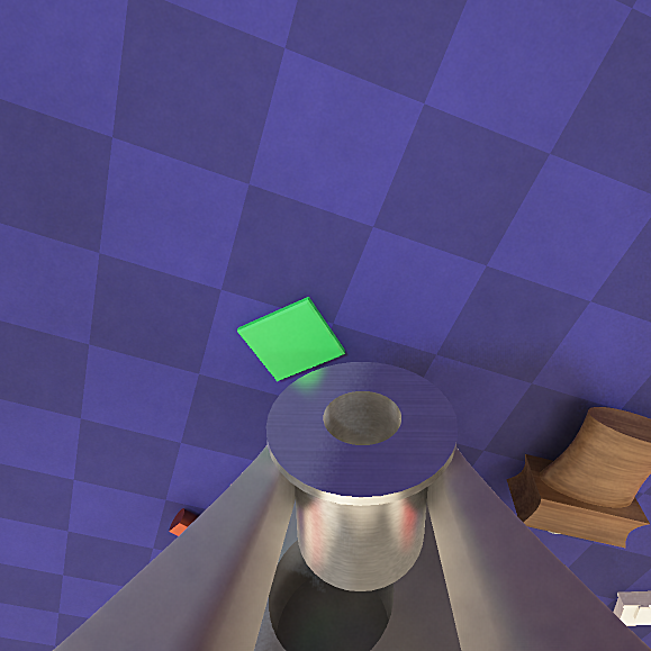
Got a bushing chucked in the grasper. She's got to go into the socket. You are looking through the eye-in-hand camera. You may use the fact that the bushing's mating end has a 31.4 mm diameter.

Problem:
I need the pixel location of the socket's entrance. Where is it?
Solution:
(331, 588)
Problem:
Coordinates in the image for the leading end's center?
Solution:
(360, 524)
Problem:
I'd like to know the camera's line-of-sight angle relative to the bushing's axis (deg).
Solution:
39
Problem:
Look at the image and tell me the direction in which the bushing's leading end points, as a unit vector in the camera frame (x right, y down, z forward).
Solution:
[-0.02, 0.94, 0.33]
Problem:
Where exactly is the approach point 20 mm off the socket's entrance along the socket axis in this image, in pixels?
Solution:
(330, 545)
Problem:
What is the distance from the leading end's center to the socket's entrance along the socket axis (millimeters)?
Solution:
28
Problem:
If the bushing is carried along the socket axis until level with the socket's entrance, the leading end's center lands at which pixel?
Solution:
(359, 585)
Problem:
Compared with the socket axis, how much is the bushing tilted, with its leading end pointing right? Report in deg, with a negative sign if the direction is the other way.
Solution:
0
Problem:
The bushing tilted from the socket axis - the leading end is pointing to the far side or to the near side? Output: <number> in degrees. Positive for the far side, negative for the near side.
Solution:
-8
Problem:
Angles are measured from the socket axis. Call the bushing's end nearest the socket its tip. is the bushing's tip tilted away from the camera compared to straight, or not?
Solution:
no
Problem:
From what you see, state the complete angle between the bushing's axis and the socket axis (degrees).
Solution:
8
